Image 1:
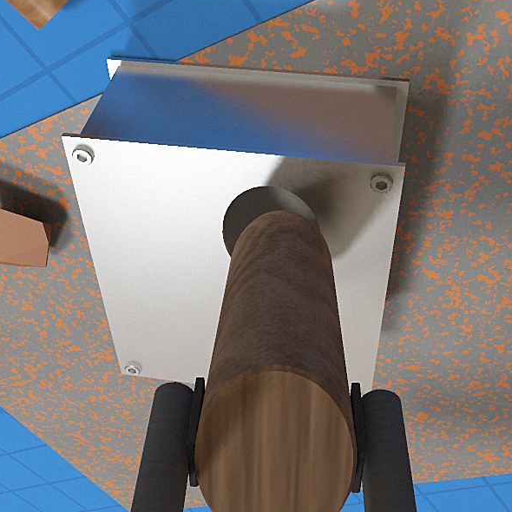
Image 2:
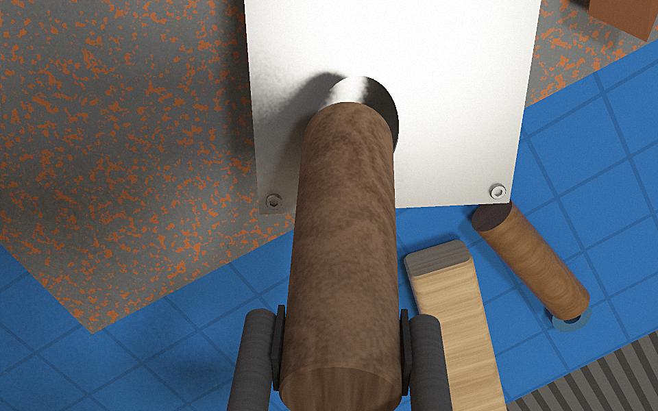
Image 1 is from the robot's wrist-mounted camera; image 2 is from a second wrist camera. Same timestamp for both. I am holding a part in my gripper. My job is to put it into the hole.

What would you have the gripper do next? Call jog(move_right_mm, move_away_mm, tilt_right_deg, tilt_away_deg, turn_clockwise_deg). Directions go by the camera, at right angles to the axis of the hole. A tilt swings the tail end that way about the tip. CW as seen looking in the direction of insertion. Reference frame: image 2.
jog(4.4, 2.2, 14, -20, 0)
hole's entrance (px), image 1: (271, 237)
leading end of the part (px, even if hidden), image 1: (280, 275)
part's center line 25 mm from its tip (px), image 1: (279, 316)
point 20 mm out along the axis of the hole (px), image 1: (259, 288)
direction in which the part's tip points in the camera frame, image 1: [0.04, -0.37, 0.93]
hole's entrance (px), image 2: (357, 132)
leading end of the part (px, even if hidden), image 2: (347, 146)
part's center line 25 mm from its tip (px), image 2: (345, 207)
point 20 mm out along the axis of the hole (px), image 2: (365, 155)
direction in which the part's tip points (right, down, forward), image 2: [0.04, -0.78, 0.62]
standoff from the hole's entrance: 14 mm
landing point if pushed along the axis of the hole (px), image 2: (342, 130)
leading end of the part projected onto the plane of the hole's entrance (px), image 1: (287, 241)
